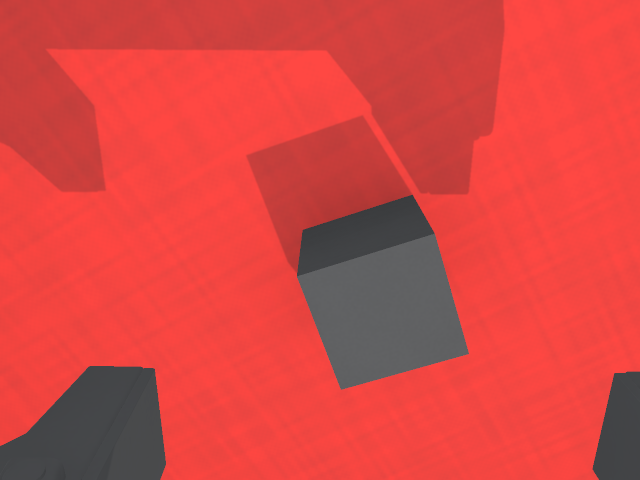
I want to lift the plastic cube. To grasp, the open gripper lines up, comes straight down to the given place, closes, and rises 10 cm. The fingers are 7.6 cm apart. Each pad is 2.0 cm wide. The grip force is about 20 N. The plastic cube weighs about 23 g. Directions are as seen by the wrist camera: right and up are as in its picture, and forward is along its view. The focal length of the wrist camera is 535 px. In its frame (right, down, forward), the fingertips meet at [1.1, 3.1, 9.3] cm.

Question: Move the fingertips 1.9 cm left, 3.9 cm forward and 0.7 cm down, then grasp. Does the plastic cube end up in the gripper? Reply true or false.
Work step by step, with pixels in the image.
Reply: Open fingertips: [129, 393] and [438, 396]
Their height above the table: 2.0 cm
Way in: clear.
The fingers overlap it by 0.9 cm from their tips.
They only catch its edge, so the first finger pushes it aside.
Answer: false
